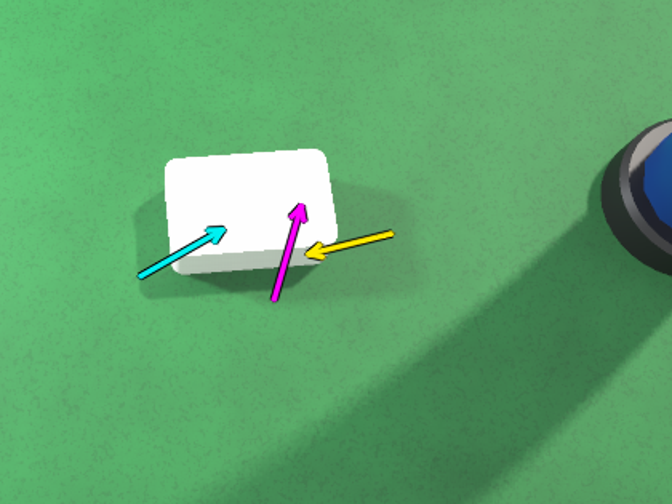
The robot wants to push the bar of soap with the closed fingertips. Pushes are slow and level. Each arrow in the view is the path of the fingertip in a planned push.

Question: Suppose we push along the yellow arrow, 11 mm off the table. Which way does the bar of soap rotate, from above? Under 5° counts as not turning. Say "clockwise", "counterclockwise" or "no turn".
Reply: clockwise
